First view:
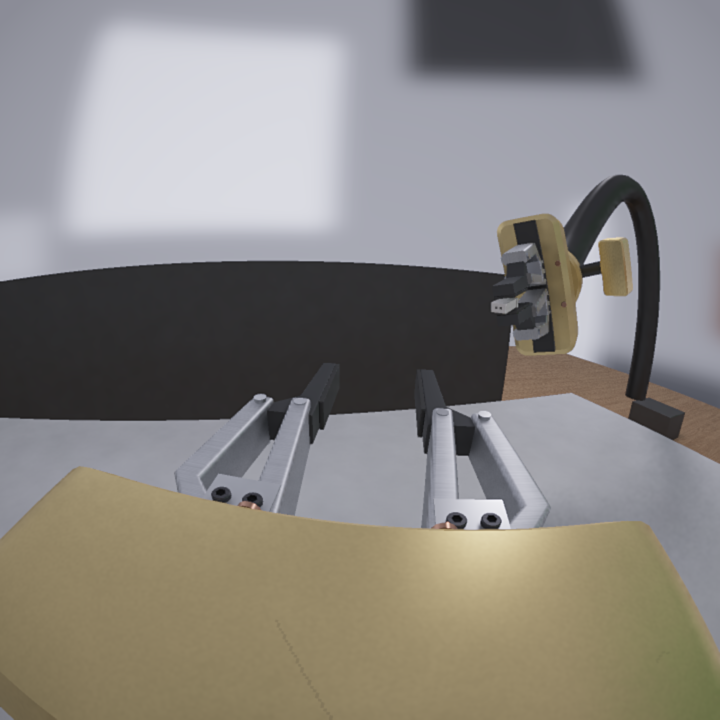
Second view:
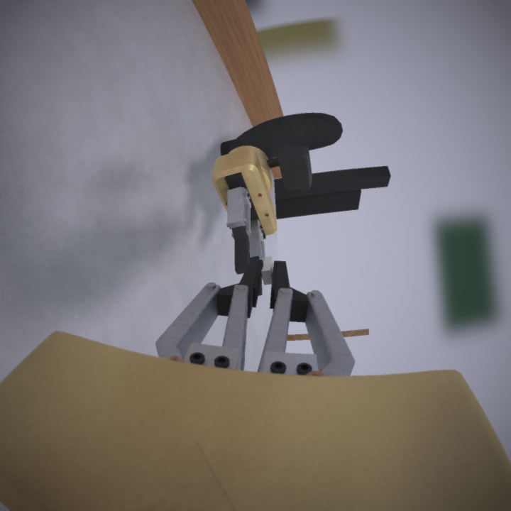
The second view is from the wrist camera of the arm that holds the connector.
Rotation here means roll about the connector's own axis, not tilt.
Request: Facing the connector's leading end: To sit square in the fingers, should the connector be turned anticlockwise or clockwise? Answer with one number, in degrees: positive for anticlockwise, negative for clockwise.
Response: 13
